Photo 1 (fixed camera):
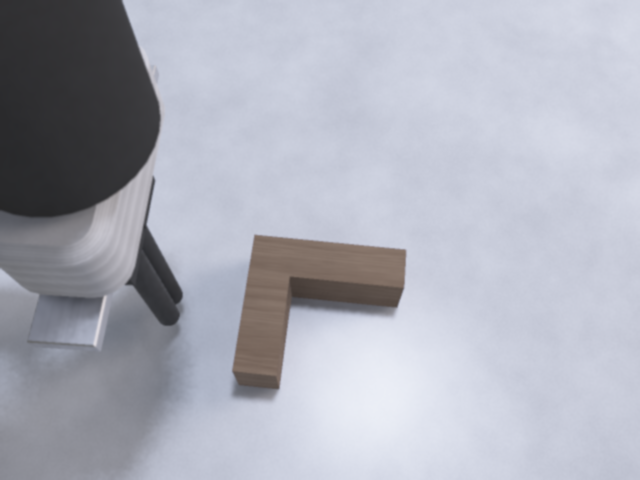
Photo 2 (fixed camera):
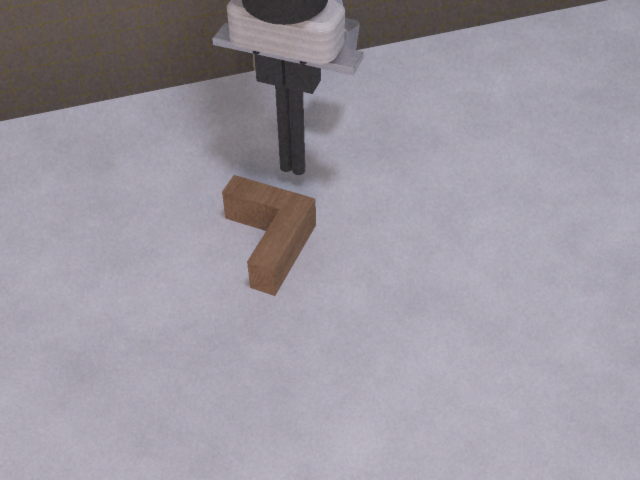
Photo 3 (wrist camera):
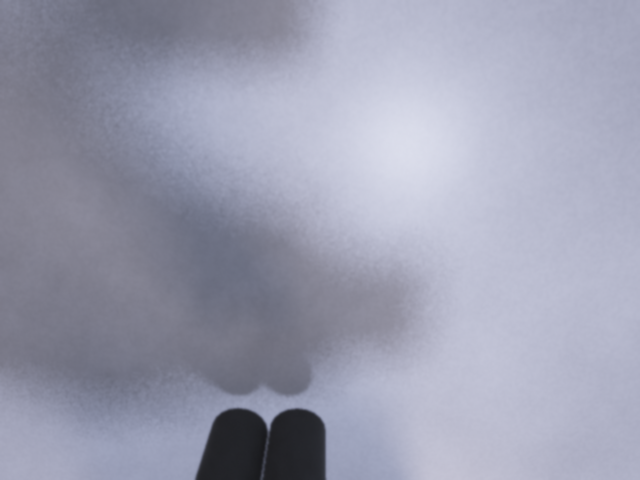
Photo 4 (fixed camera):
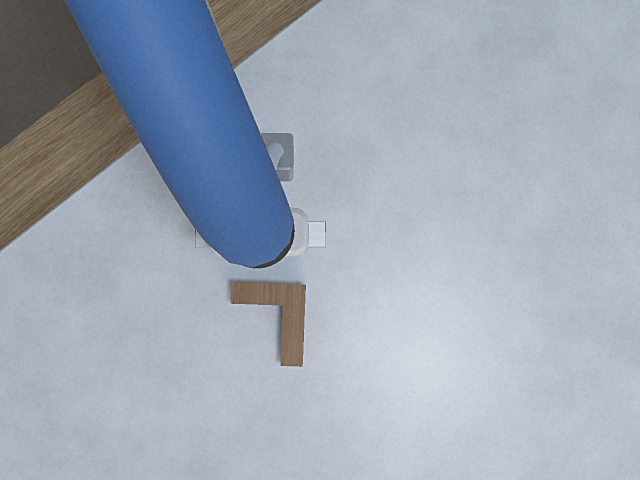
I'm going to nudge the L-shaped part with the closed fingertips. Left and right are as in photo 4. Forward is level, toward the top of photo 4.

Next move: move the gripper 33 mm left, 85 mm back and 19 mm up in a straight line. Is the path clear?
No
